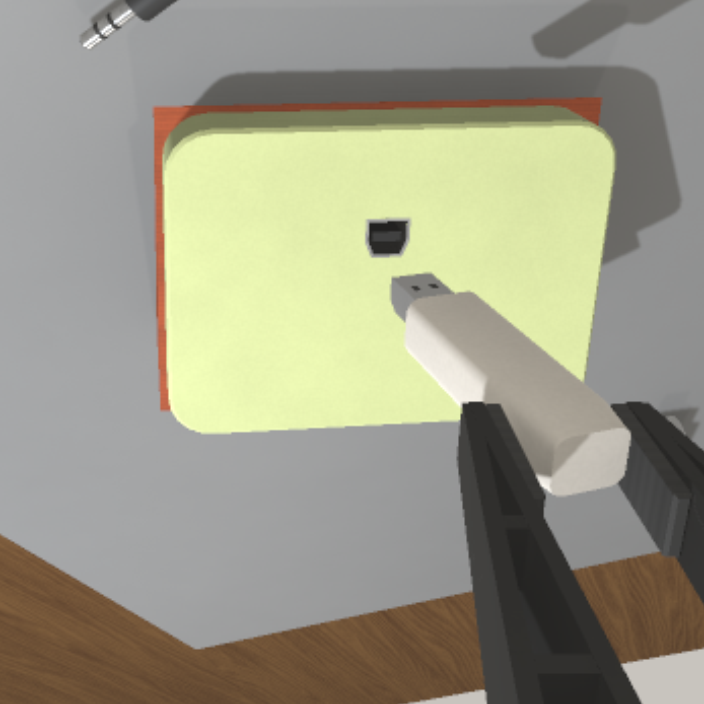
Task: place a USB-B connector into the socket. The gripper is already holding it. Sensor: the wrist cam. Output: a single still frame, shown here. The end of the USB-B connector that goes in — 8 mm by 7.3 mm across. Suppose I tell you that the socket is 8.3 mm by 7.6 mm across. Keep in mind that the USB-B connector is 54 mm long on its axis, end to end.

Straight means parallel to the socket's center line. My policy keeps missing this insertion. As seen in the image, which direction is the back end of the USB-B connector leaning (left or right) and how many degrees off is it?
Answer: Right, 10.7 degrees
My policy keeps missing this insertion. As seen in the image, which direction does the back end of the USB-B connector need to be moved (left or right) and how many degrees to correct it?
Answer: Left, 10.7 degrees
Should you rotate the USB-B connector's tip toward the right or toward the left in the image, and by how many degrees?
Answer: Toward the right, 10.7°
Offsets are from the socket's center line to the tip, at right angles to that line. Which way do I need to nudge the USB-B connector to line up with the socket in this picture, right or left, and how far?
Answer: Right, 2.7 mm
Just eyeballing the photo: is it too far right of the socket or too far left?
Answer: It's too far left.
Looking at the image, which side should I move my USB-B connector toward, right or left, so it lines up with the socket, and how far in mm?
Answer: Right, 2.7 mm
